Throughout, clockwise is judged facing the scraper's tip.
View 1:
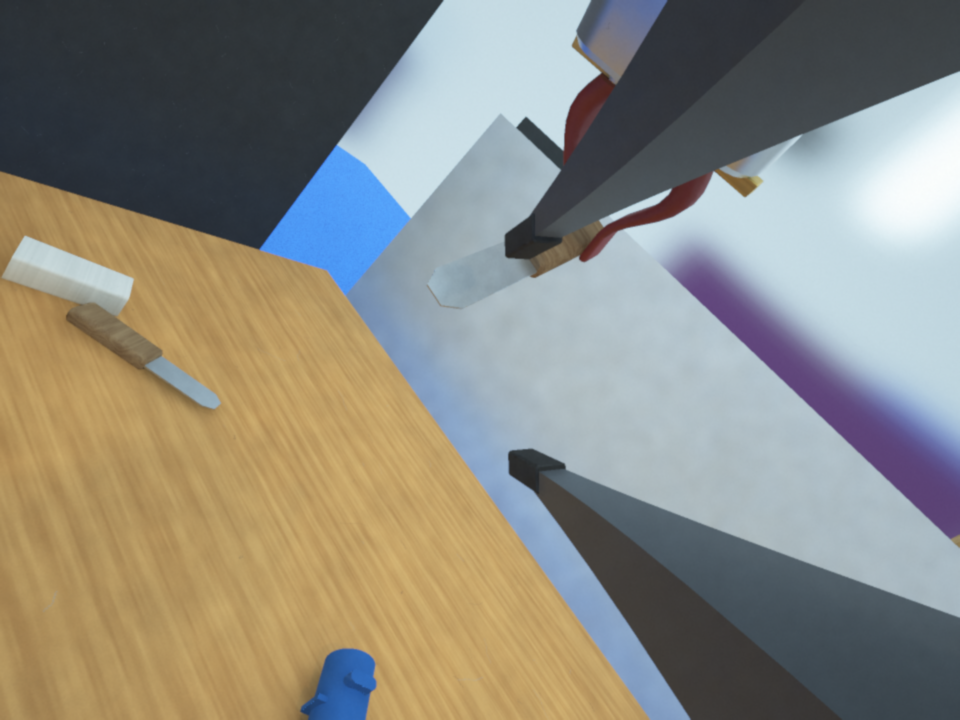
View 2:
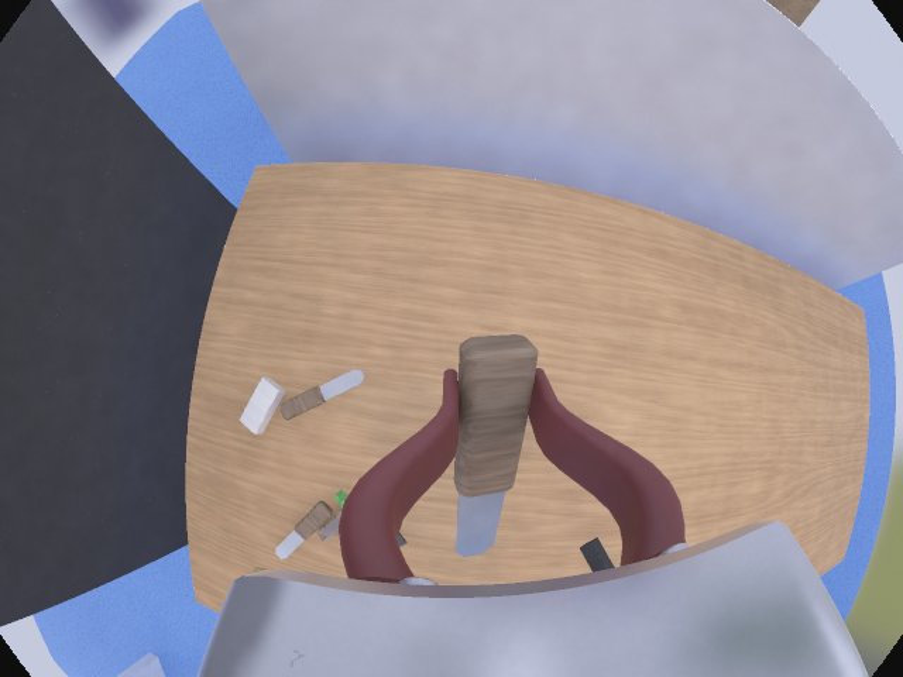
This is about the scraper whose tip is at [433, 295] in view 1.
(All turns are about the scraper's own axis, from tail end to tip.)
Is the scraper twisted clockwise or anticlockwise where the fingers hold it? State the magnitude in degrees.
clockwise, 12°
